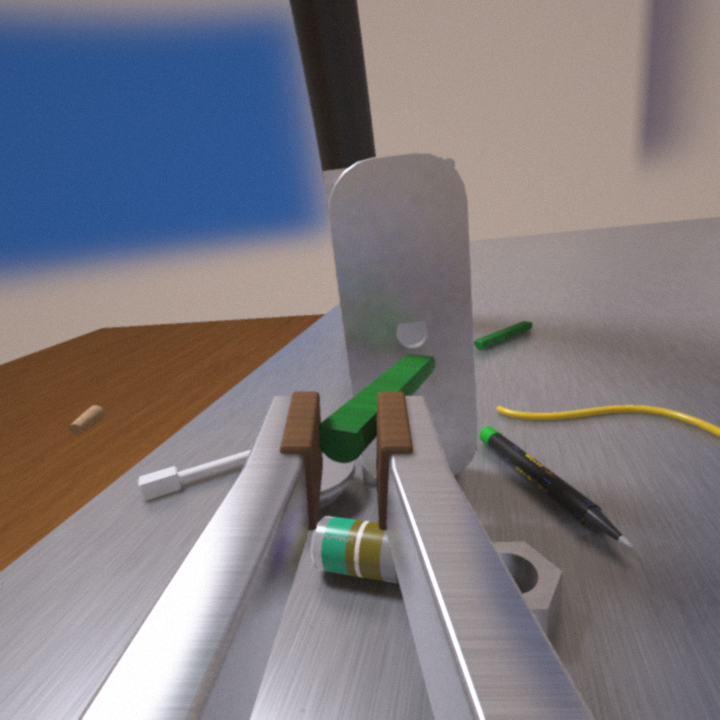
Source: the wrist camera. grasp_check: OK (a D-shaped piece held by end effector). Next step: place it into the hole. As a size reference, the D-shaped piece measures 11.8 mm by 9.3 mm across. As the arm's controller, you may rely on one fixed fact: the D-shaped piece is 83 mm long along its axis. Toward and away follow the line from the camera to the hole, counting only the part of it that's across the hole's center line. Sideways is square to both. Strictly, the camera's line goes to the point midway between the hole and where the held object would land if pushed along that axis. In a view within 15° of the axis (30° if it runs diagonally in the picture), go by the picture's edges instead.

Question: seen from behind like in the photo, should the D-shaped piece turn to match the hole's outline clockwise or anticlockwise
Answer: anticlockwise
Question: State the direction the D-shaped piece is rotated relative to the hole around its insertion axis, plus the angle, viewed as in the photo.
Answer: clockwise, 7°
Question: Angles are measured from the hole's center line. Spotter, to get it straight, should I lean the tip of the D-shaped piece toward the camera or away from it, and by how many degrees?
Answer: Toward the camera, 16°
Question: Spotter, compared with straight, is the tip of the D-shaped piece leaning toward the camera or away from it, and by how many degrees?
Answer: Away from the camera, 16°
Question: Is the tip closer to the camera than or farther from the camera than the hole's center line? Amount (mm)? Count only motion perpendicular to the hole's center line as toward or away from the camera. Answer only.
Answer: Farther, 8.2 mm
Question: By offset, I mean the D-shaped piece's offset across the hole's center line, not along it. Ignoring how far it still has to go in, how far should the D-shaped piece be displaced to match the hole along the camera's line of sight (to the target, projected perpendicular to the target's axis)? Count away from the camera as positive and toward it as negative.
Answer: -8.2 mm
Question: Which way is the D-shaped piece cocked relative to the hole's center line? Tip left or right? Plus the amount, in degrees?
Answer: Right, 17 degrees
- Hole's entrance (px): (412, 332)
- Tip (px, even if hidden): (420, 362)
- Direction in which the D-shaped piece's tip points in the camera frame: [0.34, -0.21, 0.92]
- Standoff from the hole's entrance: 13.3 mm
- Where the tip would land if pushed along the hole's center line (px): (415, 352)
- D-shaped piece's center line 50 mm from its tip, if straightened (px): (450, 416)
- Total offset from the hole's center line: 8.9 mm
